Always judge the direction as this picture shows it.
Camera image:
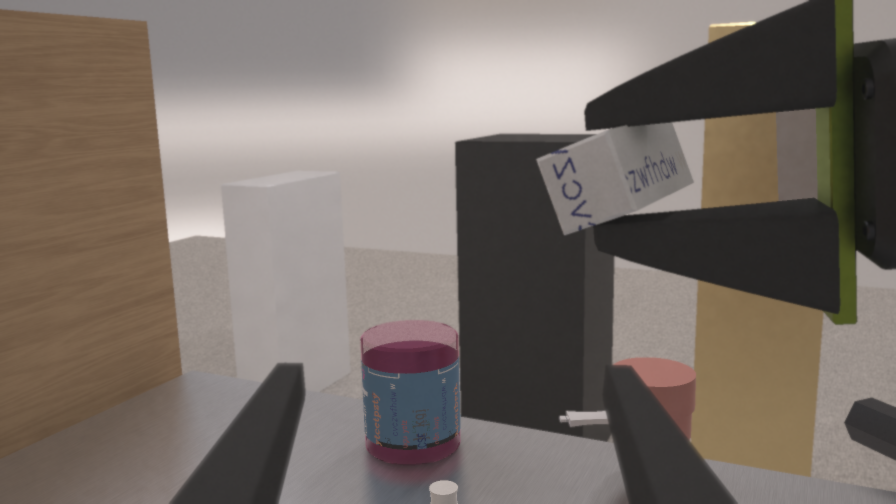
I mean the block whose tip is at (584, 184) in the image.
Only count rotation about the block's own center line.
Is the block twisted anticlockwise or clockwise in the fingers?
Anticlockwise
